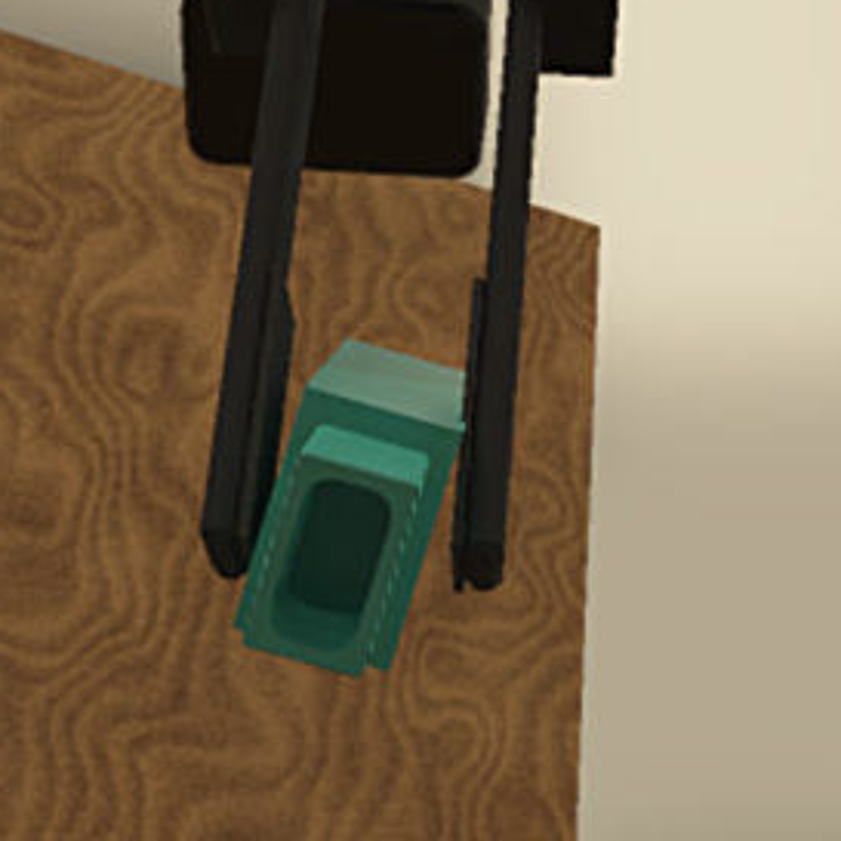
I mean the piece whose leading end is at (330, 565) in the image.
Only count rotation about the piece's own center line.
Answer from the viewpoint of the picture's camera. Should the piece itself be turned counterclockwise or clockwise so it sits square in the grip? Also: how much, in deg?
Counterclockwise, 13.7°

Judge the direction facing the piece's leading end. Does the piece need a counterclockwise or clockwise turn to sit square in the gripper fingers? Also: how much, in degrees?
Counterclockwise, 13.7°

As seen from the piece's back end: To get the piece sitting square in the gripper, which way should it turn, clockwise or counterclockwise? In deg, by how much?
Clockwise, 13.7°
